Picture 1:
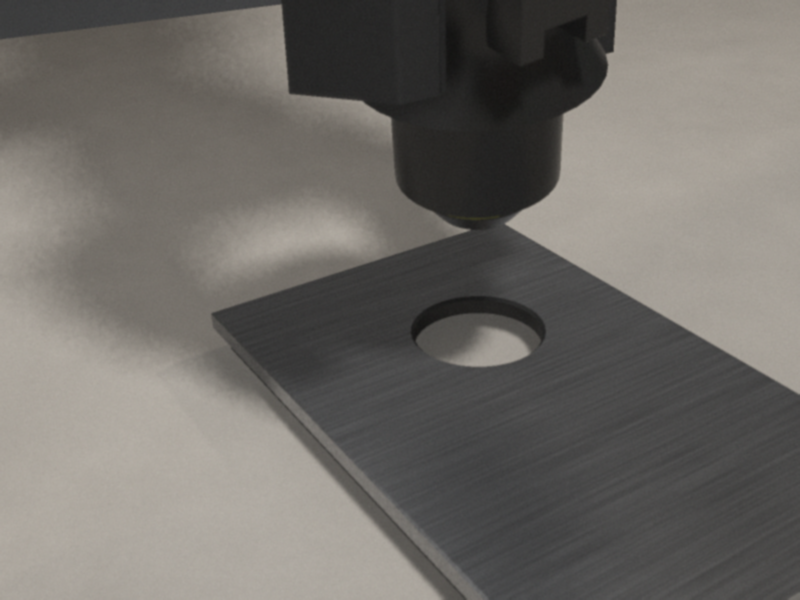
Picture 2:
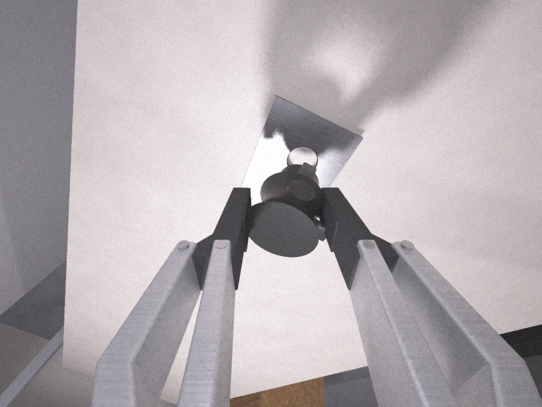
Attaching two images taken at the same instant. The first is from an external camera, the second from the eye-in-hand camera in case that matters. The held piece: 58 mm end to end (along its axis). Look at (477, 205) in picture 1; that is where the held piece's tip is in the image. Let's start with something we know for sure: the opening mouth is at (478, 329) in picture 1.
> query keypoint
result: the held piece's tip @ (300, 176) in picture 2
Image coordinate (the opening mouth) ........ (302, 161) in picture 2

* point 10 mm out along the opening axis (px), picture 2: (301, 166)
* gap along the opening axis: 26.9 mm
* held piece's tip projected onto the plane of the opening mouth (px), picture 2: (301, 161)
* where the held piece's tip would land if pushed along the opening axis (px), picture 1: (477, 330)

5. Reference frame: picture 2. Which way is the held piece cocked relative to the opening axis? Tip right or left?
right

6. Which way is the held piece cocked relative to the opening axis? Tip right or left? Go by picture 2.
right

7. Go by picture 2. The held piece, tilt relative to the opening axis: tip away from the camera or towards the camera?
towards

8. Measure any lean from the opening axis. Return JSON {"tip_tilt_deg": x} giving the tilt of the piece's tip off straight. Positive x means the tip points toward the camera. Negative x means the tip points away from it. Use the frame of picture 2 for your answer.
{"tip_tilt_deg": 5}
